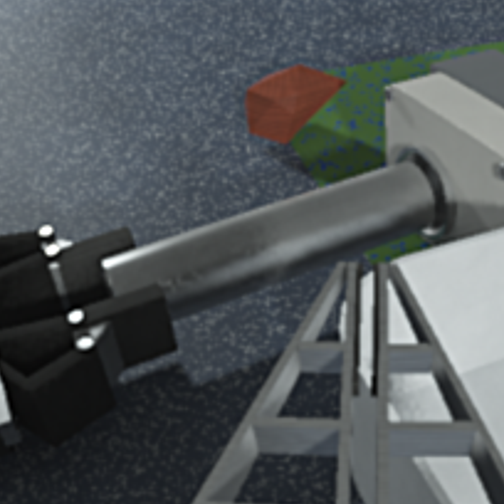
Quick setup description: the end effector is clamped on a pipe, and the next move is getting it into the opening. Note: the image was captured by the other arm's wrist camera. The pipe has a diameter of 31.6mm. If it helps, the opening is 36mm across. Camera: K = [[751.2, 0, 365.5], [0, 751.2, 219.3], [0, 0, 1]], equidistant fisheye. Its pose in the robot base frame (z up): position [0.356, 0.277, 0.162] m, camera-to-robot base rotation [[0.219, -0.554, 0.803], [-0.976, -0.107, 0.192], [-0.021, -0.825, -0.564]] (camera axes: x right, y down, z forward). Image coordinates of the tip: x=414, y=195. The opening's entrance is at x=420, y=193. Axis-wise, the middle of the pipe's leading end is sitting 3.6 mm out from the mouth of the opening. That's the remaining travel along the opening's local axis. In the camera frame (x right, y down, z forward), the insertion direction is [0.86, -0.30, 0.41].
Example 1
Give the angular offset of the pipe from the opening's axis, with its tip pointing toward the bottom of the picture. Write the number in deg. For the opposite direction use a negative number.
0.0

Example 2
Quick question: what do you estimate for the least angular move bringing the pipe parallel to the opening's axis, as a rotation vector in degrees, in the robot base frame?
[0, 0, 0]
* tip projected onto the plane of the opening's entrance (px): x=421, y=193
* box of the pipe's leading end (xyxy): [395, 161, 435, 229]

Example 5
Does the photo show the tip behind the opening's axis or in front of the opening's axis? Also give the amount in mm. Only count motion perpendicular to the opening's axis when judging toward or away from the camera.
Can't tell exactly from this view: somewhere between 5.0 mm in front and 5.0 mm behind. I'd look again from closer, or from another side.
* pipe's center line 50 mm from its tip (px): x=314, y=230

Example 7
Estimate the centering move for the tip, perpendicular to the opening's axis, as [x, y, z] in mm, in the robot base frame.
[0.7, 0.6, -0.4]
